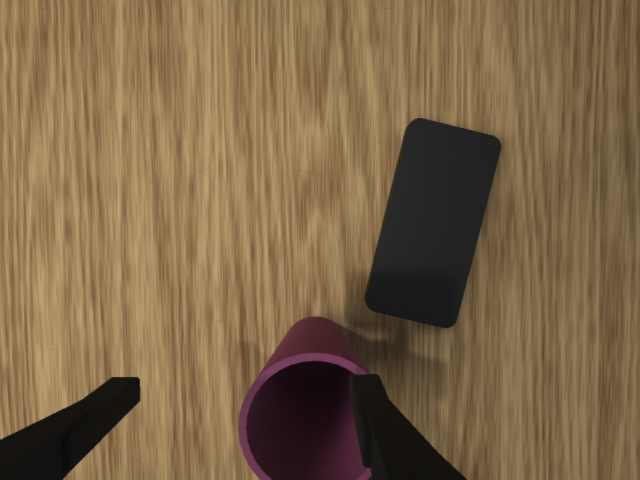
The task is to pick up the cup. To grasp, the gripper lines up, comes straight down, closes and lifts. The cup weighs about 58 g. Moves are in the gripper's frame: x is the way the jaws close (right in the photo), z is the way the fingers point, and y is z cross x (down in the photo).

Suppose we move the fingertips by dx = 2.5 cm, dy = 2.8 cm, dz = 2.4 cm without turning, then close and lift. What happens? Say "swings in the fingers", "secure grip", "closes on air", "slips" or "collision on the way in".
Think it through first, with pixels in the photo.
Open fingertips: (226, 426) and (401, 423)
Their height above the table: 9.6 cm
Way in: clear.
The fingers overlap it by 0.3 cm from their tips.
Width at the pads: 6.6 cm
Once gripped, the pads press on it head-on.
Weight: about 58 g
Center of mass: (315, 377), 0.5 cm horizontally from the middle of where it's gripped
The pads can hold that.
Answer: secure grip

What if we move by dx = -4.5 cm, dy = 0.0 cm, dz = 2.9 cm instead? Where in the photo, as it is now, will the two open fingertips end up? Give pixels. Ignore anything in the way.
(72, 360) and (244, 358)

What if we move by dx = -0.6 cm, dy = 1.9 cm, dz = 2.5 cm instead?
(156, 405) and (331, 403)

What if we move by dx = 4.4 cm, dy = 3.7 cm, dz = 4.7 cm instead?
(274, 416) and (426, 414)
